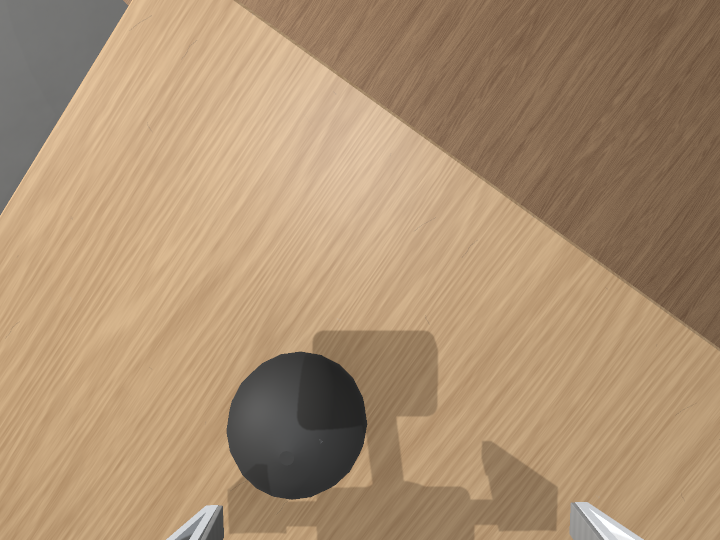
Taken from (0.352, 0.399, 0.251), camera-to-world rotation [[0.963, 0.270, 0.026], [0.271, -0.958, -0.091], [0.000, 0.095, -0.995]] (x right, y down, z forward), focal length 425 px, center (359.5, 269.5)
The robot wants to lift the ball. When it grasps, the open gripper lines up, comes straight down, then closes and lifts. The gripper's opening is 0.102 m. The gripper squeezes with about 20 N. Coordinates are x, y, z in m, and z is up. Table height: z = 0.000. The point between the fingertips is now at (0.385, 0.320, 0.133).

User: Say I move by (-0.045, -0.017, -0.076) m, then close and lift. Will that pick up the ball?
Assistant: No

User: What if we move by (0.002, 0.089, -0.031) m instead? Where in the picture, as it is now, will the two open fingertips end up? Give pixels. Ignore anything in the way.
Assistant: (321, 230) and (612, 227)

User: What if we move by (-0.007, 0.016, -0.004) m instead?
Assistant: (218, 458) and (557, 455)

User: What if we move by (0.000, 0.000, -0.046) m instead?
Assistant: (260, 443) and (513, 441)

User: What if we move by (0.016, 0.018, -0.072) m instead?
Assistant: (316, 386) and (537, 384)

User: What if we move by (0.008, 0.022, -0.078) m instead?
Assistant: (304, 370) and (520, 368)

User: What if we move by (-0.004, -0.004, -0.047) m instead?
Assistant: (247, 449) and (499, 447)

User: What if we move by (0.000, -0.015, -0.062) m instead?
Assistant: (260, 455) and (490, 453)
